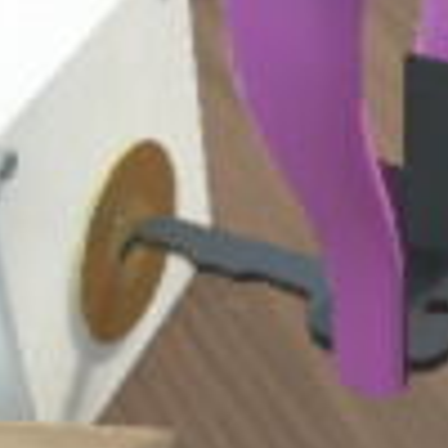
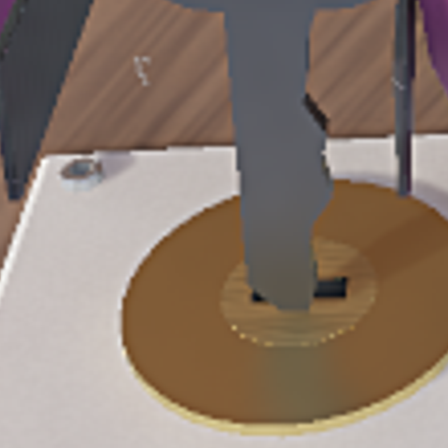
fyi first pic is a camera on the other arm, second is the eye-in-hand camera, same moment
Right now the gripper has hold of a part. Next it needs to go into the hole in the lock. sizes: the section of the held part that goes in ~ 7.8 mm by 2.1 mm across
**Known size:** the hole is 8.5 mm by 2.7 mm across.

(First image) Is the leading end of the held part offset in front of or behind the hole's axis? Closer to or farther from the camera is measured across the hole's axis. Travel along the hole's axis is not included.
in front
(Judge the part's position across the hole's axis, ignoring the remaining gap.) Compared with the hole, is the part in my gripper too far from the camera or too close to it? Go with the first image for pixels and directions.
It's too close to the camera.
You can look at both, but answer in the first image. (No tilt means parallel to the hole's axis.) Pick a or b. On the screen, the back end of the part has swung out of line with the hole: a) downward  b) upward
a
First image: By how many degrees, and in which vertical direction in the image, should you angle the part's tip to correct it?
2° down
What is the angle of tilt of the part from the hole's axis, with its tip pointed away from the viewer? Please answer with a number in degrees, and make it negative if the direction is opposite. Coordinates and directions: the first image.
2
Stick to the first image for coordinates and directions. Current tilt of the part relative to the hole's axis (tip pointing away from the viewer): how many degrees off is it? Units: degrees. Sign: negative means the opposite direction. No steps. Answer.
2
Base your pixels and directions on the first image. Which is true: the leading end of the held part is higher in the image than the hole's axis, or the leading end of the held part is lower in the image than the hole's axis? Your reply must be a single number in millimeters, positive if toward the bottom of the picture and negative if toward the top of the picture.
-2.0
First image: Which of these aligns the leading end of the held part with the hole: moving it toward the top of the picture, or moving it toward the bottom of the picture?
down
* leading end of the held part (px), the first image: (135, 230)
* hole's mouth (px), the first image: (131, 242)
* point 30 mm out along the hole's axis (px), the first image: (317, 288)
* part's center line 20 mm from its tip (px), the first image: (255, 265)
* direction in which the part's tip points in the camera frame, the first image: [-0.92, -0.23, 0.32]
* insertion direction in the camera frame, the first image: [-0.94, -0.20, 0.28]
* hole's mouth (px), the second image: (299, 290)
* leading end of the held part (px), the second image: (296, 303)
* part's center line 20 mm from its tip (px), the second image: (282, 113)
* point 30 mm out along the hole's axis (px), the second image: (259, 1)
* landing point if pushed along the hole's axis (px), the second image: (297, 313)
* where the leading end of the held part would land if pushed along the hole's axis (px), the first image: (128, 228)
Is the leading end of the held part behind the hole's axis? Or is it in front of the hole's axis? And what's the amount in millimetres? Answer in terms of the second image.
2.8 mm in front
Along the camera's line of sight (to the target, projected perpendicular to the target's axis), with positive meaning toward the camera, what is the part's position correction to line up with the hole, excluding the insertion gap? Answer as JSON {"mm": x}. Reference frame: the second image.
{"mm": -2.8}
